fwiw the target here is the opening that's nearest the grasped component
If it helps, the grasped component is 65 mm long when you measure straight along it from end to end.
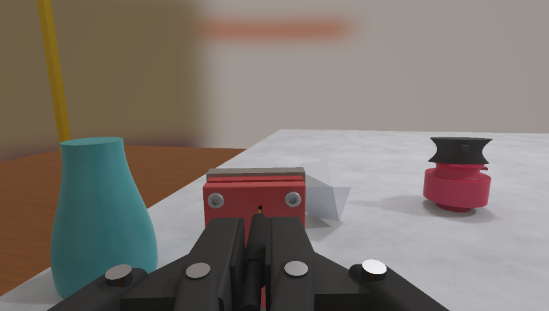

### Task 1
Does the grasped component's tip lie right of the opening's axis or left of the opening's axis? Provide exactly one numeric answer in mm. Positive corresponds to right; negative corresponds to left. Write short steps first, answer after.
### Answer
Tip at (260, 214), opening at (260, 211)
Gap along the axis ≈ 3.9 mm
Pushed straight in, it lands at (260, 211)
Its miss has a component of 0.1 px left
Scale that way ≈ 2.37 px/mm
Offset = 0.1 / 2.37 = 0.0 mm
=> 0.0
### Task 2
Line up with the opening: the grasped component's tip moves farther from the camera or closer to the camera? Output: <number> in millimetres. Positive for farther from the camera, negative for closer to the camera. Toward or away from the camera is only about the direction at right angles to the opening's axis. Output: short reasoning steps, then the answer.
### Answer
Tip at (260, 214), opening at (260, 211)
Gap along the axis ≈ 3.9 mm
Pushed straight in, it lands at (260, 211)
Its miss has a component of 0.6 px closer to the camera
Scale that way ≈ 2.23 px/mm
Offset = 0.6 / 2.23 = 0.3 mm
=> 0.3
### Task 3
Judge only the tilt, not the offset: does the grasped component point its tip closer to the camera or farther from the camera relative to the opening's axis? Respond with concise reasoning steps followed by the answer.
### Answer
If it were straight, the grasped component would be seen about 23° from end-on
It's seen about 19° from end-on
Its back end leans 23 - 19 = 4° closer to the camera, so its tip points farther from the camera
=> farther
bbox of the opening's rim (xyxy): [258, 205, 262, 217]
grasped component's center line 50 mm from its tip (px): (253, 280)
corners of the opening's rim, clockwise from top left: (258, 205), (262, 205), (262, 217), (258, 217)
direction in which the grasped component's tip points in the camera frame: [-0.03, -0.13, 0.99]
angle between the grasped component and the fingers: 8 degrees
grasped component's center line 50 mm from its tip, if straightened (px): (253, 293)
